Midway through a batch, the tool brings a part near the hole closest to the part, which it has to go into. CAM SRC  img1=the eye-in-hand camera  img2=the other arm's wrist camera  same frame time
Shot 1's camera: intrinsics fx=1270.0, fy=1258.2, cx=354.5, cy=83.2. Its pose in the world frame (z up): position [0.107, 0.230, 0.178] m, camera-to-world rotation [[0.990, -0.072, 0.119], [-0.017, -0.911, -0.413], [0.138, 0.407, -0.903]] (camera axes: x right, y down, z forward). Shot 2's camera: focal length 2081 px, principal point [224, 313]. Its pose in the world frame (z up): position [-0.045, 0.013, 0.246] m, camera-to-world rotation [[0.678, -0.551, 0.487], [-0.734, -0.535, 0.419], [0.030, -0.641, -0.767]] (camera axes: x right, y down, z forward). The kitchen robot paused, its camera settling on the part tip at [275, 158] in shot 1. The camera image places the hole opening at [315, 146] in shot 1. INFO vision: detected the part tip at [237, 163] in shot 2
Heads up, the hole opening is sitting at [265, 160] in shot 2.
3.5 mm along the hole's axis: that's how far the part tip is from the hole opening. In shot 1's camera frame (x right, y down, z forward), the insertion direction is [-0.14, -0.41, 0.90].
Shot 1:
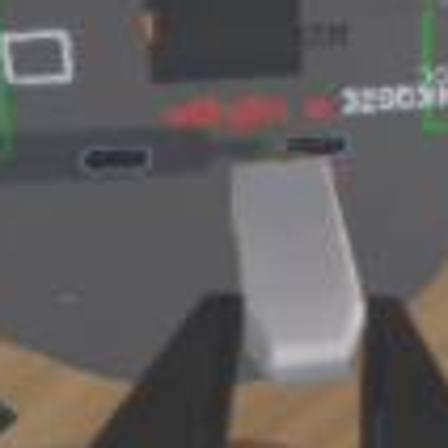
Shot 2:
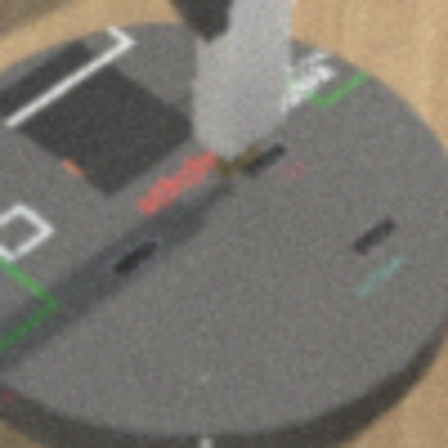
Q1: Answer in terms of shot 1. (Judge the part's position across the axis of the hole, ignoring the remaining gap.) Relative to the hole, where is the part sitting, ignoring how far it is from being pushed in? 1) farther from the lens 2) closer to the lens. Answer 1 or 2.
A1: 2
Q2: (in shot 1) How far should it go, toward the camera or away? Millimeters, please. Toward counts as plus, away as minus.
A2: -1 mm
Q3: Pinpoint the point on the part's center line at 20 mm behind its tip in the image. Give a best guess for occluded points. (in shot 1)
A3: [288, 234]
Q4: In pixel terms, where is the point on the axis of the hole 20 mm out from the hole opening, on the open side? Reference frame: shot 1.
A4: [333, 218]
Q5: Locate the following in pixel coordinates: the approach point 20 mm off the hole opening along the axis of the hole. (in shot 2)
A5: [271, 62]
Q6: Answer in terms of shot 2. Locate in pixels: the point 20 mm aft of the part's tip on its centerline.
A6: [242, 63]
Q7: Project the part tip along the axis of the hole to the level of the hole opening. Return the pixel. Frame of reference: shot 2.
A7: [236, 180]
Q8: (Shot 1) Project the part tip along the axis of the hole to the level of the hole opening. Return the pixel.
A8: [273, 147]
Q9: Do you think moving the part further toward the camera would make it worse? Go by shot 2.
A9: Yes
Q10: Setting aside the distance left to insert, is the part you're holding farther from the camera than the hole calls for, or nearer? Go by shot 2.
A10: Nearer
